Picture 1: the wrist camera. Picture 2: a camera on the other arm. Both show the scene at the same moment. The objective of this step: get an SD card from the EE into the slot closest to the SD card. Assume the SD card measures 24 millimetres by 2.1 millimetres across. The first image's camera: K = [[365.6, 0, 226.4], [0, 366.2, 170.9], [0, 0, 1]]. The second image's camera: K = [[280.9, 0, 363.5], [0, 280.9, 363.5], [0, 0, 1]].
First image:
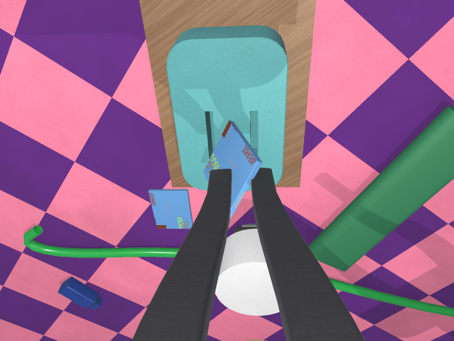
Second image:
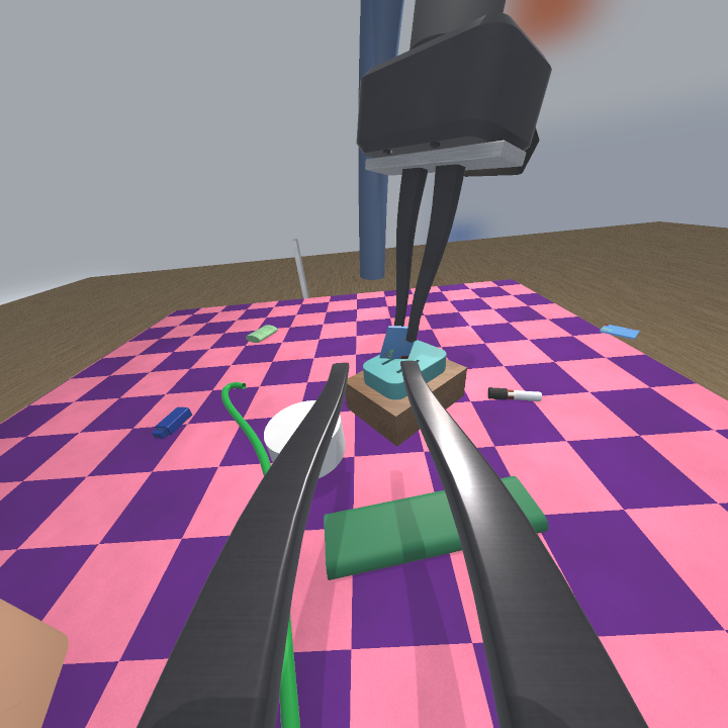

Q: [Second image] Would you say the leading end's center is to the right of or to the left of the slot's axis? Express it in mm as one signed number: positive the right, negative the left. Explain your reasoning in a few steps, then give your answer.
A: Leading end at (393, 358), slot at (392, 358)
Gap along the axis ≈ 2.8 mm
Pushed straight in, it lands at (393, 360)
Its miss has a component of 0.8 px to the right
Scale that way ≈ 1.22 px/mm
Offset = 0.8 / 1.22 = 0.7 mm
Final answer: 0.7
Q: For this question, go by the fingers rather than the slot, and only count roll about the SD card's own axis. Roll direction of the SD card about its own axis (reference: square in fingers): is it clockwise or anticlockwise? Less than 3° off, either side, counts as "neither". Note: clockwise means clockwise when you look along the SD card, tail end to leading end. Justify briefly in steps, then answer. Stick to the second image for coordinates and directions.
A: Across its leading end, its midline runs from (379, 357) to (407, 358)
Square in the fingers, that would run from (382, 363) to (403, 353)
So it's rolled about 30° clockwise
Final answer: clockwise
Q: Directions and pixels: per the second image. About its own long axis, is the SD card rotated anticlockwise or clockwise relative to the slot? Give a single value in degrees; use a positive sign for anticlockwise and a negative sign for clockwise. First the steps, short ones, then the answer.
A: Across its leading end, its midline runs from (379, 357) to (407, 358)
Matched to the slot, that would run from (383, 363) to (403, 353)
So it's rolled about 30° clockwise
Final answer: -30
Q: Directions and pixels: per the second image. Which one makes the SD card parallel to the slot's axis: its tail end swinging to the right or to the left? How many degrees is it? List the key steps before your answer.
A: Leading end at (393, 358)
30 mm back along its center line: (403, 329)
If it were straight, that would be at (392, 324)
The difference has a component of 10.5 px to the right
At about 1.34 px/mm, that's 10.5 / 1.34 = 7.8 mm
Its tail end leans asin(7.8 / 30) = 15° that way, so its leading end points to the left
Final answer: 15° left
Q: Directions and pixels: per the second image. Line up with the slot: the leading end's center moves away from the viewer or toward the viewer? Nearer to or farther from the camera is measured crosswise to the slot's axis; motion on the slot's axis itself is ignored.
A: away
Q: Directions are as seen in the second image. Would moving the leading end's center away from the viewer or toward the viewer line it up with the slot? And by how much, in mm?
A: 3.3 mm away
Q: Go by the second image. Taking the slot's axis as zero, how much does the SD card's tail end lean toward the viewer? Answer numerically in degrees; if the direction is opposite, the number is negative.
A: 13
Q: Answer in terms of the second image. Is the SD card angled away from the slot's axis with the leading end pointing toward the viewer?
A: no
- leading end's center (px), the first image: (218, 146)
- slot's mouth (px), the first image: (211, 139)
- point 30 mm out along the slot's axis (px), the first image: (202, 186)
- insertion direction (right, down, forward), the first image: [0.06, -0.59, 0.81]
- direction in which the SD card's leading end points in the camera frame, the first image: [-0.28, -0.52, 0.81]
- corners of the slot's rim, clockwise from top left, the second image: (380, 364), (402, 352), (404, 353), (383, 365)
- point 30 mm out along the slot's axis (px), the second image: (391, 325)
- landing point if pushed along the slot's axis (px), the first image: (218, 143)
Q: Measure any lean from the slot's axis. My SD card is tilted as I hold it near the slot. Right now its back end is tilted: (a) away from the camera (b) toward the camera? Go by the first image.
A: b
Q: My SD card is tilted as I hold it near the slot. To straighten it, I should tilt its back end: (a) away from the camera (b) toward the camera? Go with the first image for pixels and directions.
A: a
